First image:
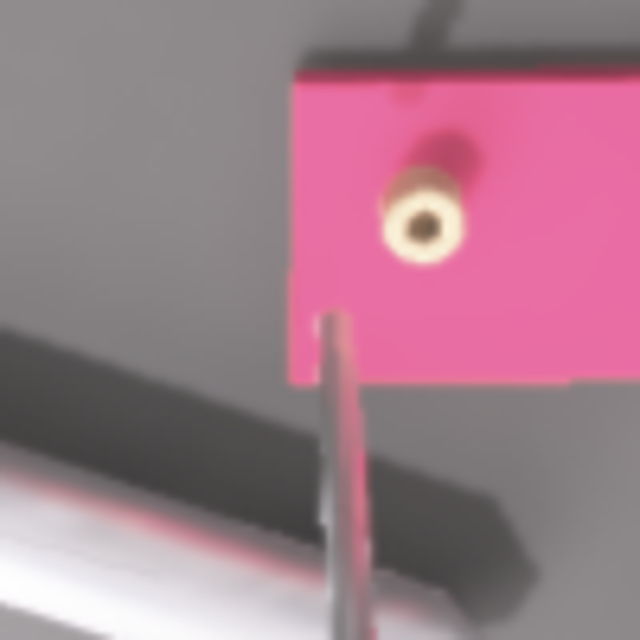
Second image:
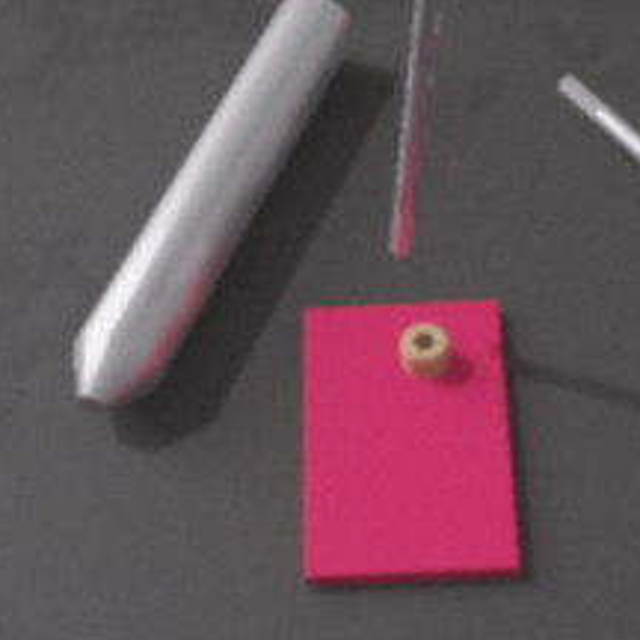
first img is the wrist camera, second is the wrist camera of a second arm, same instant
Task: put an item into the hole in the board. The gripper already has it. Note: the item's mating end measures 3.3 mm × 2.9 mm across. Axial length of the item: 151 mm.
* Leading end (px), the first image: (334, 323)
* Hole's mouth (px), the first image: (425, 227)
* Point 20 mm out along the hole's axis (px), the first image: (443, 337)
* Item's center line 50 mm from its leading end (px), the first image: (350, 589)
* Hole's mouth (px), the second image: (425, 341)
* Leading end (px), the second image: (400, 250)
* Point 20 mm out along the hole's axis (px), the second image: (421, 257)
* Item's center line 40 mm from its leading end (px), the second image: (423, 53)
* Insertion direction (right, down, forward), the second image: [0.05, 0.63, 0.78]
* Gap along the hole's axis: 11.8 mm
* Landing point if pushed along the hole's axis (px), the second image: (403, 298)
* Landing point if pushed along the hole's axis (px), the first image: (327, 259)
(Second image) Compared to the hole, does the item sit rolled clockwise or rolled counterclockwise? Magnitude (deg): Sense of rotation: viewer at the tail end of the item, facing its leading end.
Can't tell exactly from this view: probably between 5 degrees clockwise and 35 degrees counterclockwise. I'd look again from closer, or from another side.
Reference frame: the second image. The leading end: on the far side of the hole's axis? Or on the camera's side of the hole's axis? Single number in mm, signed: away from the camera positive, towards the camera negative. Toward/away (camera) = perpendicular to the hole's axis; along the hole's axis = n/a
8.8
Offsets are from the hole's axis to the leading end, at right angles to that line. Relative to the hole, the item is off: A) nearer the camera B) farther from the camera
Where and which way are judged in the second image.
B
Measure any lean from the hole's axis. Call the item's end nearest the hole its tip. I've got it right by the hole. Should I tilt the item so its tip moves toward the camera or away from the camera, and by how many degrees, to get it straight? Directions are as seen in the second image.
Tip away from the camera, 2°
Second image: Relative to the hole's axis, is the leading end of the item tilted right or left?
Left
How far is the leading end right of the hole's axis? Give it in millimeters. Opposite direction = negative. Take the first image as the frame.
-9.1
